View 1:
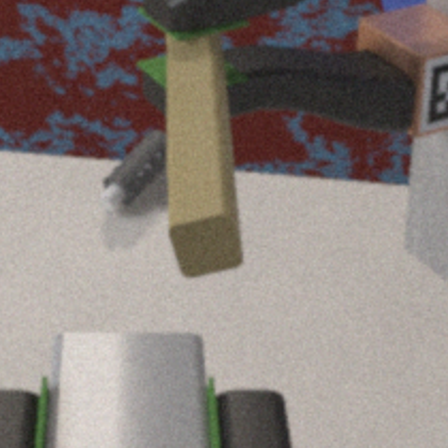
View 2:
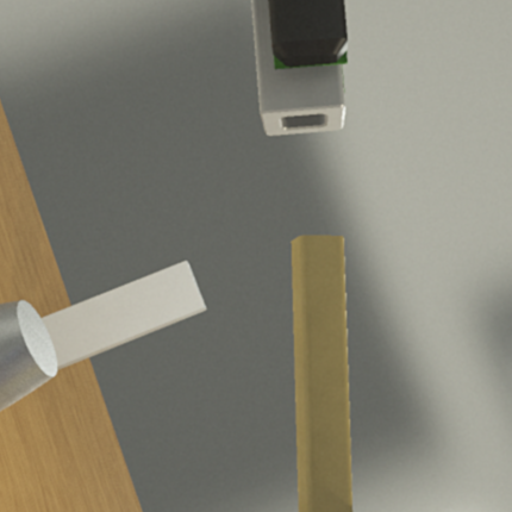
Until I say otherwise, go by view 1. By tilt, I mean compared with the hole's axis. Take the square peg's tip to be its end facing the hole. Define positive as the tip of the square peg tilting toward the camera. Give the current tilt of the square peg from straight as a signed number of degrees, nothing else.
3

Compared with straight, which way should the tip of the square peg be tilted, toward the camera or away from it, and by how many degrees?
Away from the camera, 3°

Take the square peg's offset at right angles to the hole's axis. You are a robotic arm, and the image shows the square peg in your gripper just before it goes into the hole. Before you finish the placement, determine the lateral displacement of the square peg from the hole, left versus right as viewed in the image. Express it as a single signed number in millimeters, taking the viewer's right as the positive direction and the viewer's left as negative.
+10.1 mm
